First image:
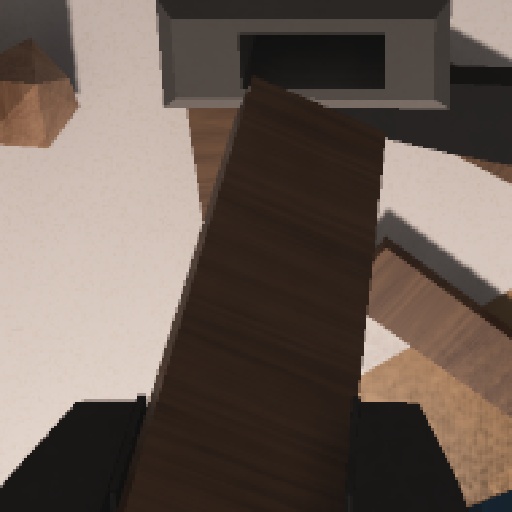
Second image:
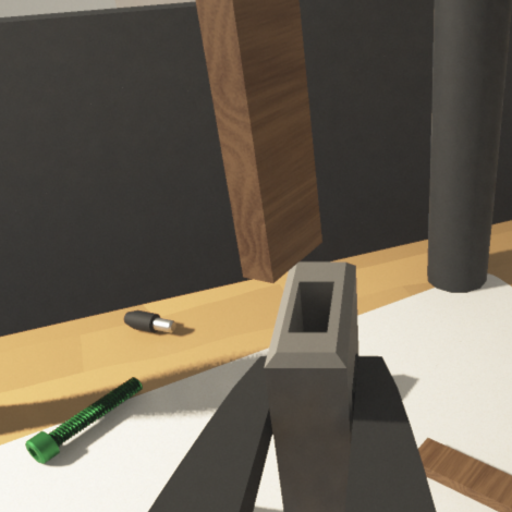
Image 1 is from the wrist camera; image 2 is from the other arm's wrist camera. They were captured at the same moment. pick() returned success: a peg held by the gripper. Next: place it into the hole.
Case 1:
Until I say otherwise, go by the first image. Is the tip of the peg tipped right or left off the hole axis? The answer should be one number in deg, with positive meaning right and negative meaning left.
1
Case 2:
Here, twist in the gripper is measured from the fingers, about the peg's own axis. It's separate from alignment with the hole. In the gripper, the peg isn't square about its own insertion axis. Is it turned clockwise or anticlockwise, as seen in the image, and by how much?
clockwise, 24°
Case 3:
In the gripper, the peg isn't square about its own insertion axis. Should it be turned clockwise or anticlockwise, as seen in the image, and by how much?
anticlockwise, 24°
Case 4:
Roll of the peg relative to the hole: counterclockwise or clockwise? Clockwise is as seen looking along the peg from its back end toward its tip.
Clockwise
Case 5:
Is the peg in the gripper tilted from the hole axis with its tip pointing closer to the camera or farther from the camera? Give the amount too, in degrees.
2° closer
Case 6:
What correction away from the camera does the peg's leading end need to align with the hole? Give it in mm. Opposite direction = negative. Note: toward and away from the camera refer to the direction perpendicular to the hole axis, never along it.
-4.9
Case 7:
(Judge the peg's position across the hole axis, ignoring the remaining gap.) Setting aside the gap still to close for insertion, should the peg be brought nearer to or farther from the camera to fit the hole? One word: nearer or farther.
nearer
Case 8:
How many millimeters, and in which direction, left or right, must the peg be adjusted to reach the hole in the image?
1.2 mm, left
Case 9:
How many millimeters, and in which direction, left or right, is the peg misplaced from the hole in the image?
1.2 mm, right
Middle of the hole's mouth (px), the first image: (312, 61)
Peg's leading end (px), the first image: (310, 126)
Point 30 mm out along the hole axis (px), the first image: (298, 143)
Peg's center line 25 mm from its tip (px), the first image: (293, 208)
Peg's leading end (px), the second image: (284, 258)
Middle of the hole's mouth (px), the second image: (312, 305)
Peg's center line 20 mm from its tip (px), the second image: (272, 166)
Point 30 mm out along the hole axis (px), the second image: (302, 175)
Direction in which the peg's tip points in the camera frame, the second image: [0.03, 0.83, 0.55]
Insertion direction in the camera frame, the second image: [0.00, 0.82, 0.57]
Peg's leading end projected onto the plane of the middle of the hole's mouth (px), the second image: (289, 306)
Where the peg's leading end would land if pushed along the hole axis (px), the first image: (315, 95)
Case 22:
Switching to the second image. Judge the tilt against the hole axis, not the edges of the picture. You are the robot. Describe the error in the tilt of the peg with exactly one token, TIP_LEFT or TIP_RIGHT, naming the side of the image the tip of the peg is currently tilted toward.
TIP_RIGHT
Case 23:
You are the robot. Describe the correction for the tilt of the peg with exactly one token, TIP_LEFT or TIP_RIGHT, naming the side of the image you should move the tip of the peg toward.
TIP_LEFT
